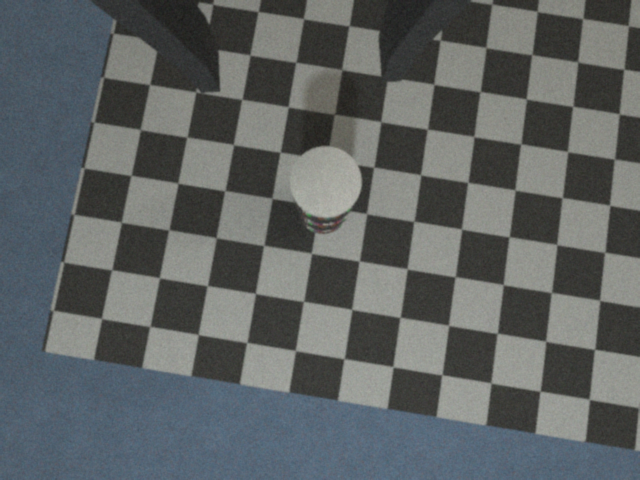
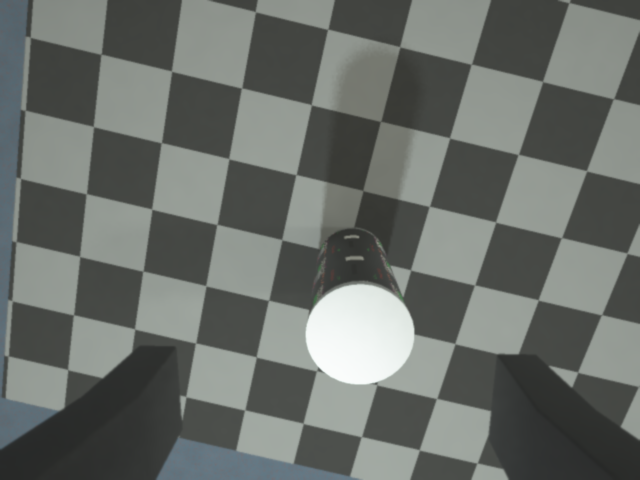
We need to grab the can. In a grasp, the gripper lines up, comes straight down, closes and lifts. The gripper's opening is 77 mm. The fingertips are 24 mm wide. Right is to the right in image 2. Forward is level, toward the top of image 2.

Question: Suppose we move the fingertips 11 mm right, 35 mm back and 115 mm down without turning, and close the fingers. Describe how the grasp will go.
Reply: It's held firmly, and lifts cleanly.

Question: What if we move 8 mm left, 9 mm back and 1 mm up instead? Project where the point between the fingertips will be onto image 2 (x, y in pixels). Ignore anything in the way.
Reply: [301, 425]

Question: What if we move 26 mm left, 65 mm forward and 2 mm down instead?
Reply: [214, 122]

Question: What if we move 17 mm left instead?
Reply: [266, 392]

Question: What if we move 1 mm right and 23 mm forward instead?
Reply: [337, 304]

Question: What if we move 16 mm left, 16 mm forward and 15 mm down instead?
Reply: [275, 309]

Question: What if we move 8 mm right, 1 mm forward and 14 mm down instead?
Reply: [364, 361]
